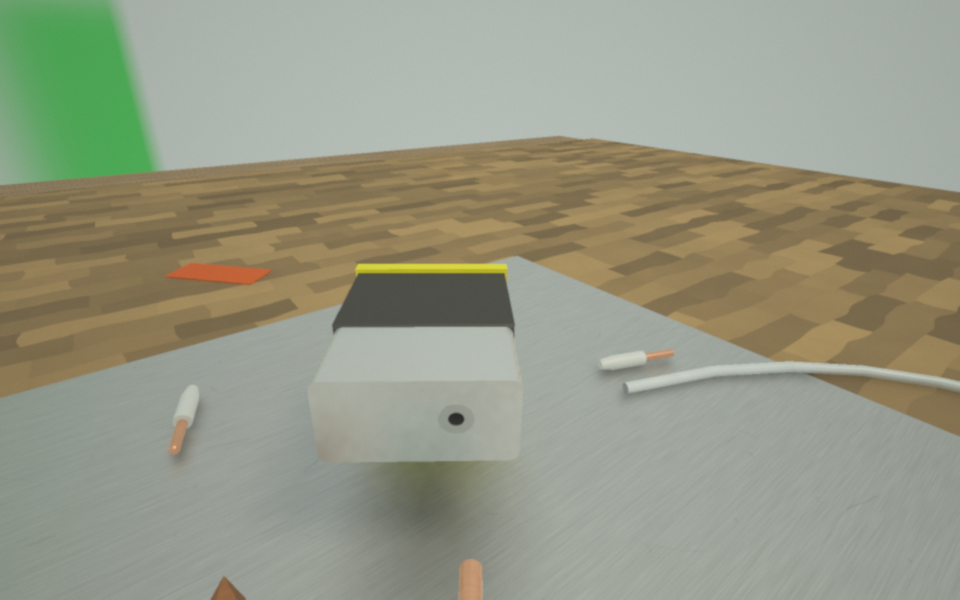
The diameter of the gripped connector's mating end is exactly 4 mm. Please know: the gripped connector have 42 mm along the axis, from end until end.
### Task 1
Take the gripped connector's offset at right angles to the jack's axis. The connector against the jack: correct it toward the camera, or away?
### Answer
away

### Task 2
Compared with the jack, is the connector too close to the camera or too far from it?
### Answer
Too close

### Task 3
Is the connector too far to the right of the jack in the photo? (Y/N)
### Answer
Y
